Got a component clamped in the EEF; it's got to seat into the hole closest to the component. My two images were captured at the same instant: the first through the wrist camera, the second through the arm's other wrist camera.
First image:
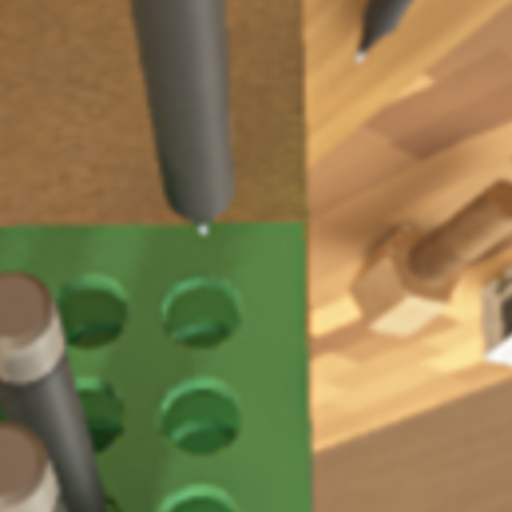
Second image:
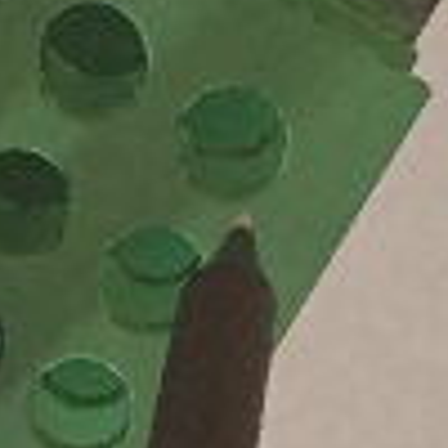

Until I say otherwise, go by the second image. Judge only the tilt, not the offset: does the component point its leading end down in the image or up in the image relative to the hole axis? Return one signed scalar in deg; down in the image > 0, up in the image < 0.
-9.6
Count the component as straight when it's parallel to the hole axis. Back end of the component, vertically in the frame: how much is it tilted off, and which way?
9.6°, down
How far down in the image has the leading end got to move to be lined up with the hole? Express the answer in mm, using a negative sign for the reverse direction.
0
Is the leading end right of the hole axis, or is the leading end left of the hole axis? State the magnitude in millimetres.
right, 1 mm
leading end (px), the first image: (203, 228)
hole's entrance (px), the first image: (201, 311)
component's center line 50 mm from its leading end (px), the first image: (188, 100)
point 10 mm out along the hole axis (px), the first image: (198, 282)
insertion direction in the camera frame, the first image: [0.03, 0.39, 0.92]
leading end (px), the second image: (244, 217)
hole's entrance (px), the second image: (231, 144)
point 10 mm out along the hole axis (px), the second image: (232, 168)
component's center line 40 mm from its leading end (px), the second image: (206, 426)
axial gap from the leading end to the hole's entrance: 27 mm
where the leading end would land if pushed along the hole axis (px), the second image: (241, 148)
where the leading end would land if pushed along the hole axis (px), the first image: (208, 310)
